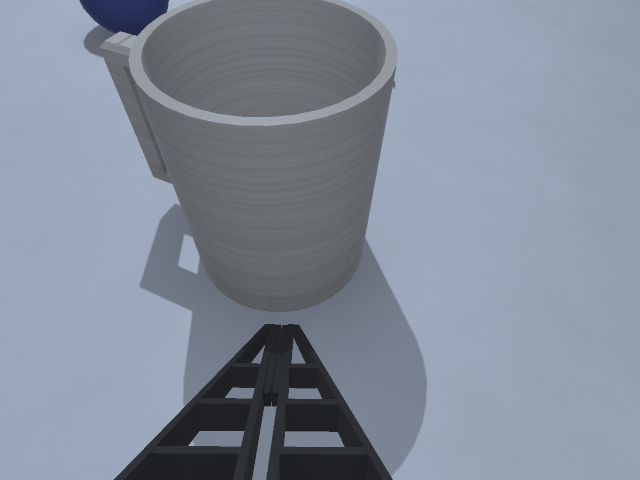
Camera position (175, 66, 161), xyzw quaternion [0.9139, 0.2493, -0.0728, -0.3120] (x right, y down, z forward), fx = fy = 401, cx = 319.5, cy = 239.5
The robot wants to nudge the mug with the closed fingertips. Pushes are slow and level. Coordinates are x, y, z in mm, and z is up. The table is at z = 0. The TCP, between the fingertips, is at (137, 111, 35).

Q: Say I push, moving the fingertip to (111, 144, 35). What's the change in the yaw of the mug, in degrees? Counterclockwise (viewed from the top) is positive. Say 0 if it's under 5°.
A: 0

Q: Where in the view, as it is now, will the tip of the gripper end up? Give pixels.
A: (272, 232)

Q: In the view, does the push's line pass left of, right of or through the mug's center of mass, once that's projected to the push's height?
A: Through it

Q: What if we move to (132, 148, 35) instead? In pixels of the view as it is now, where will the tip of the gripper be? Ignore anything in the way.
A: (321, 248)

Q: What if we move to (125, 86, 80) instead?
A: (161, 310)

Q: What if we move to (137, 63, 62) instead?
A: (154, 455)

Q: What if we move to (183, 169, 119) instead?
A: (592, 48)

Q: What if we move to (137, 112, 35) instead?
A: (283, 328)

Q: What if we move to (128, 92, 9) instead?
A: (234, 391)
